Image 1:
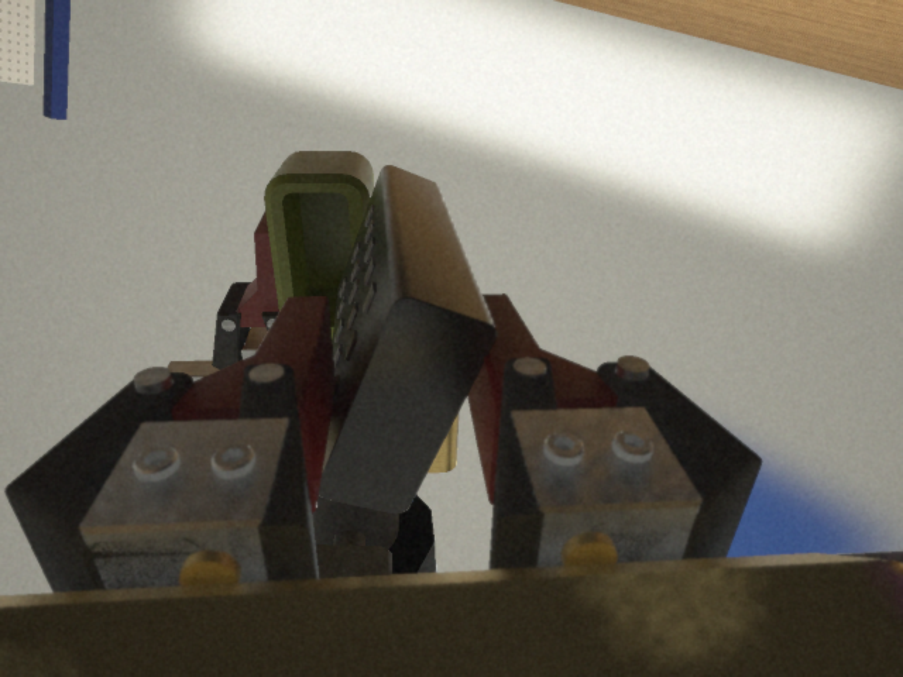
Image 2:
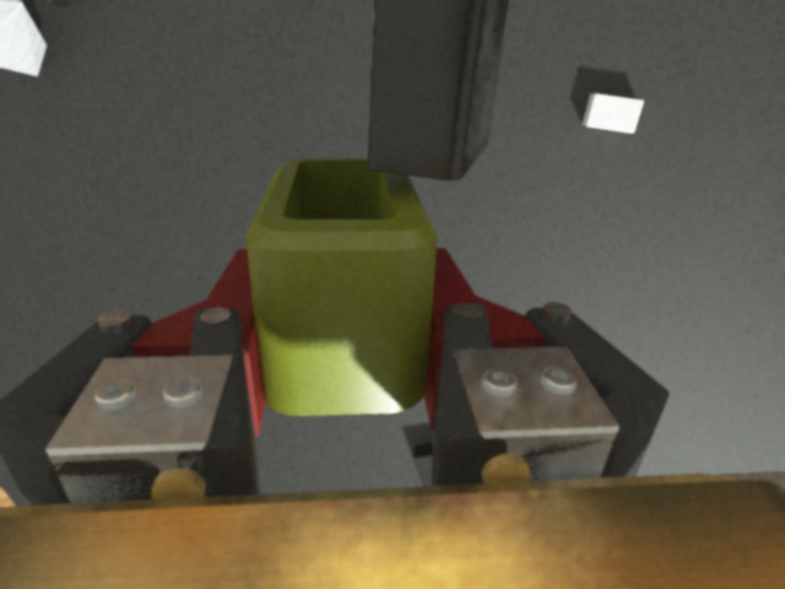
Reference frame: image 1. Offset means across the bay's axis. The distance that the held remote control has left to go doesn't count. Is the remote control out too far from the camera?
No

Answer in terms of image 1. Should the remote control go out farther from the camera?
Yes

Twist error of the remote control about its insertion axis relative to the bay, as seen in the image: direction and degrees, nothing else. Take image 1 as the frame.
clockwise 22°

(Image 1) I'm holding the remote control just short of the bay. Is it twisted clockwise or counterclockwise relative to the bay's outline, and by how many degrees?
Clockwise, 22 degrees.

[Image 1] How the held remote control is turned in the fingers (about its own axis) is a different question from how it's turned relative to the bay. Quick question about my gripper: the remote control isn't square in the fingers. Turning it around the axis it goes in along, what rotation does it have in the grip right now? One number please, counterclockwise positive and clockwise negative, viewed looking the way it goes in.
-22°

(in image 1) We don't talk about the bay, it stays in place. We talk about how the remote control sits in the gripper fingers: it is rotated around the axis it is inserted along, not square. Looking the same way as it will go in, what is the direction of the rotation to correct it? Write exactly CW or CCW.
CCW

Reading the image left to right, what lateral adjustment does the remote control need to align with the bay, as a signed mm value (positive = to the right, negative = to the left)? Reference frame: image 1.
-17.8 mm

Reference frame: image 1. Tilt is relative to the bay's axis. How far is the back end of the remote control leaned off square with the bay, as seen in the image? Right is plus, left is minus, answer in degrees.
2°
